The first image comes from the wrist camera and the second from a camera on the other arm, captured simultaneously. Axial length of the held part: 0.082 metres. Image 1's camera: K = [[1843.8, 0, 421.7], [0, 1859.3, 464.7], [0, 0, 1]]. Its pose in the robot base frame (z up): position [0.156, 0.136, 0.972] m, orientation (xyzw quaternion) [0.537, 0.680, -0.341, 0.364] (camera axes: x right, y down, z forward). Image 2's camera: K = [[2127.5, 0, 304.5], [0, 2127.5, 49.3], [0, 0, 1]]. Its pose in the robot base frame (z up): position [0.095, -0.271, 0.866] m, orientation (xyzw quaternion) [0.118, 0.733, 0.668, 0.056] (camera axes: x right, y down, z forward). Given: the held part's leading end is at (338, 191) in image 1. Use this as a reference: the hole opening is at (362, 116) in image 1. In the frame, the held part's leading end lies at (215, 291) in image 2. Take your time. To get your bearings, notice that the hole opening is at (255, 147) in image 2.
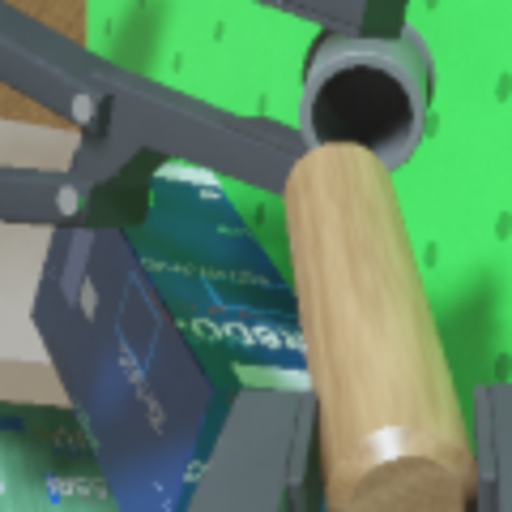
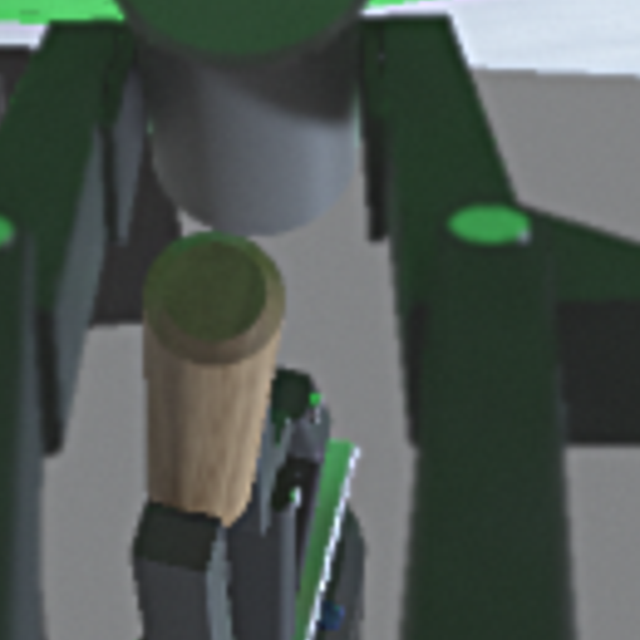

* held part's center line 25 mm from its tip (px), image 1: (354, 265)
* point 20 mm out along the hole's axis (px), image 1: (356, 147)
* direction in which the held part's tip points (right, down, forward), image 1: [-0.11, -0.46, 0.88]
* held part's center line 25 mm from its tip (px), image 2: (208, 363)
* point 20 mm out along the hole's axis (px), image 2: (261, 252)
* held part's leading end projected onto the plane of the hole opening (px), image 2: (201, 159)
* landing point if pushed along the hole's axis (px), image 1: (347, 147)
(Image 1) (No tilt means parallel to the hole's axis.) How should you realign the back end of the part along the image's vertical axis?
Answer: Tilt it up
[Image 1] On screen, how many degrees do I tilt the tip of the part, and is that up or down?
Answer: 6°, down
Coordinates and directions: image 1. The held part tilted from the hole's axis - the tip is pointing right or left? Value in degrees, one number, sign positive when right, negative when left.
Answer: -7
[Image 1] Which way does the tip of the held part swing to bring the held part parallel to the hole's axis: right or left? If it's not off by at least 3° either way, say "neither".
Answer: right
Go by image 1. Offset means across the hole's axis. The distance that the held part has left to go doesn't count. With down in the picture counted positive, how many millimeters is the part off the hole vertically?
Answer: 4.3 mm
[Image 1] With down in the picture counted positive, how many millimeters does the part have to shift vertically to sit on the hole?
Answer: -4.3 mm
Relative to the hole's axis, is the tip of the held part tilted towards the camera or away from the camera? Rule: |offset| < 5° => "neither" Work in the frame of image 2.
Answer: towards
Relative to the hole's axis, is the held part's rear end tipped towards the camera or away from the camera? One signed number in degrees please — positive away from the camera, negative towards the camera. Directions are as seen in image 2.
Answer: 8
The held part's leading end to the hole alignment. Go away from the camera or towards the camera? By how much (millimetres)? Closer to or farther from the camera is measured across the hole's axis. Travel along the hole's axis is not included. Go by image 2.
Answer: 0.8 mm away
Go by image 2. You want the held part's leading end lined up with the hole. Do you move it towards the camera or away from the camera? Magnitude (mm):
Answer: 0.8 mm away
